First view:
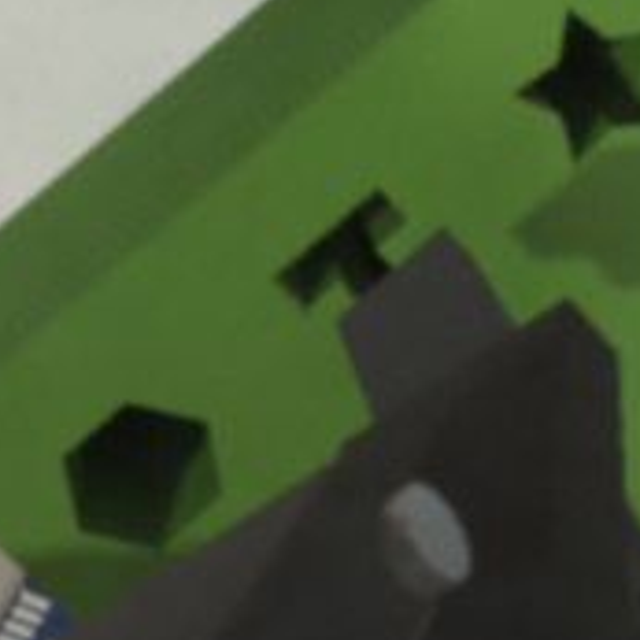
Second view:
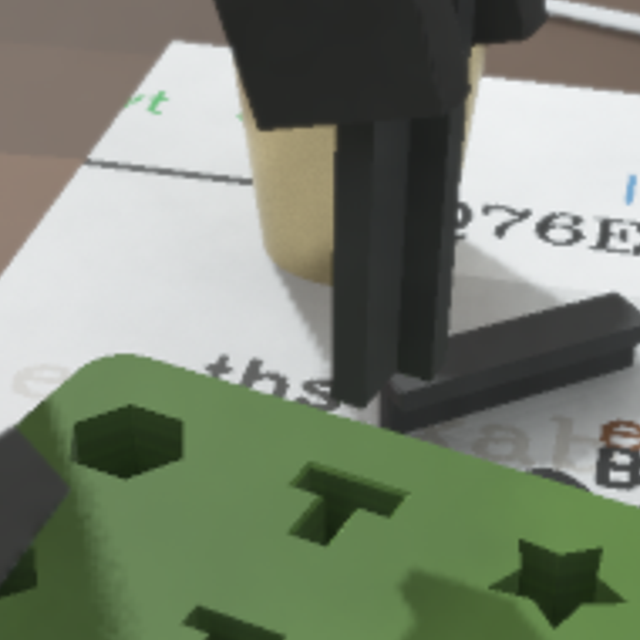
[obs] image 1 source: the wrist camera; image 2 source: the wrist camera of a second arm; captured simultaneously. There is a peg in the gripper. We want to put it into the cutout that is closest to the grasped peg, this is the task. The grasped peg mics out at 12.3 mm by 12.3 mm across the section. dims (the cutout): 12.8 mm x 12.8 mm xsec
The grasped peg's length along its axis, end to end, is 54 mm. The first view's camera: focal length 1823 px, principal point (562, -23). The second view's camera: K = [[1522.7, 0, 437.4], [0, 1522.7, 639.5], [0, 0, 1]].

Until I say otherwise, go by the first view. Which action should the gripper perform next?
Shift the peg 4 mm left and 2 mm to the far side. Then slide it straight in.
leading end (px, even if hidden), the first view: (432, 318)
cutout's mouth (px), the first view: (372, 279)
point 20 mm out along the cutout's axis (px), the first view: (404, 362)
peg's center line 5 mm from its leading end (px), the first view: (444, 340)
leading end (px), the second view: (372, 379)
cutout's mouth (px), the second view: (334, 507)
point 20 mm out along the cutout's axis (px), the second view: (334, 365)
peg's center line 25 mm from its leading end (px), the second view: (380, 170)
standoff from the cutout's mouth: 19 mm
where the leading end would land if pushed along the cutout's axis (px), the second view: (369, 513)
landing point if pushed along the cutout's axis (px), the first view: (399, 243)
